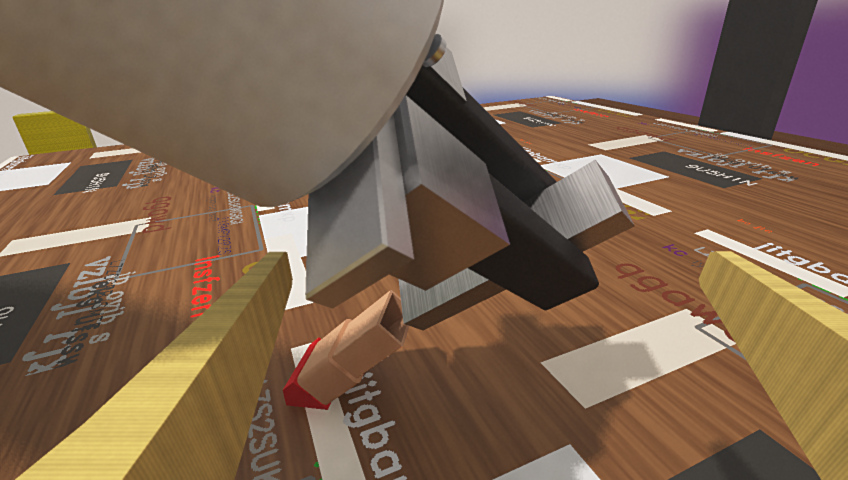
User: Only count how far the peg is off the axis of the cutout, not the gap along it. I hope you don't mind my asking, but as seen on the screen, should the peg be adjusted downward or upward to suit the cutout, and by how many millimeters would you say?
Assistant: Downward, 1 mm
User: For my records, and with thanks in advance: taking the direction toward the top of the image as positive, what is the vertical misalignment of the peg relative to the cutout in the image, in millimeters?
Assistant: +1 mm
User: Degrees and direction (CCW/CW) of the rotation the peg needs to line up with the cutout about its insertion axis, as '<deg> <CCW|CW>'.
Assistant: 31 CW
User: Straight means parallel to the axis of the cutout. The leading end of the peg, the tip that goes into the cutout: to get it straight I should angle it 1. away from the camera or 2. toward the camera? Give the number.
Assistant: 2
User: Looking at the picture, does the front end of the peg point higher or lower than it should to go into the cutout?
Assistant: higher
